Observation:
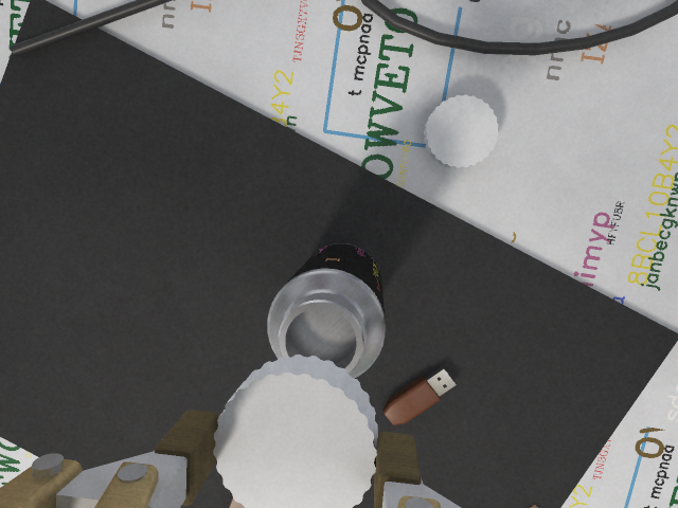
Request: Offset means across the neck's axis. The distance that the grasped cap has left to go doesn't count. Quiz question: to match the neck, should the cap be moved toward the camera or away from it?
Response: Toward it
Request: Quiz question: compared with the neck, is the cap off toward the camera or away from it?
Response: Away from it
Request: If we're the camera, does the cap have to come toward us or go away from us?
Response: toward us
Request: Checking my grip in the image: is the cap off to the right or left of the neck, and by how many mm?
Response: Right, 2.5 mm
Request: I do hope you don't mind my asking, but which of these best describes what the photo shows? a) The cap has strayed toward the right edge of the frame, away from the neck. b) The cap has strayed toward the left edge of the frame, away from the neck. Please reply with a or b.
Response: a
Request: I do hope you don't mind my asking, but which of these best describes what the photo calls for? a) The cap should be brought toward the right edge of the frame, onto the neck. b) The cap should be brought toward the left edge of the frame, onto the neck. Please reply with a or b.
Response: b
